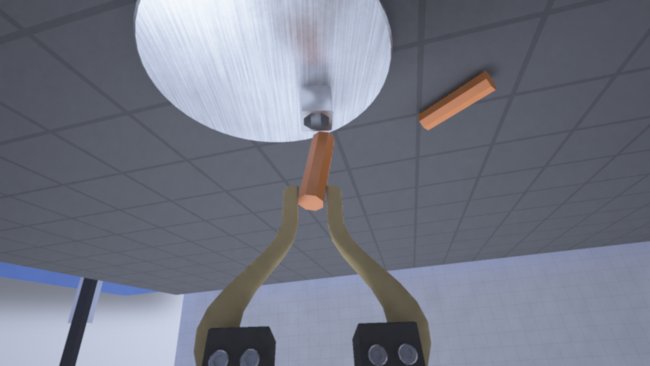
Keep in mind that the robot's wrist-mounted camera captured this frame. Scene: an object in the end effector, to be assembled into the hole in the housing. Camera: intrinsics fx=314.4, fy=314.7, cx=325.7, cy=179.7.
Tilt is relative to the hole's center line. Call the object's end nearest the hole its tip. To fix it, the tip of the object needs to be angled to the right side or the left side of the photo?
It needs to be angled to the left side.

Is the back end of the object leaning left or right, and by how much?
Left, 11°

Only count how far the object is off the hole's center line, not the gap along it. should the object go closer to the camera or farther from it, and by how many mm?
closer to the camera, 10.1 mm

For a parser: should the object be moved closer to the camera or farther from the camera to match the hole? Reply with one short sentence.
It should be moved closer to the camera.

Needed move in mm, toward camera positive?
10.1 mm

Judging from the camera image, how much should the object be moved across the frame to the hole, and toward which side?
2.7 mm toward the left

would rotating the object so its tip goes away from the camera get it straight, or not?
no

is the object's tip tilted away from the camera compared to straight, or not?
yes
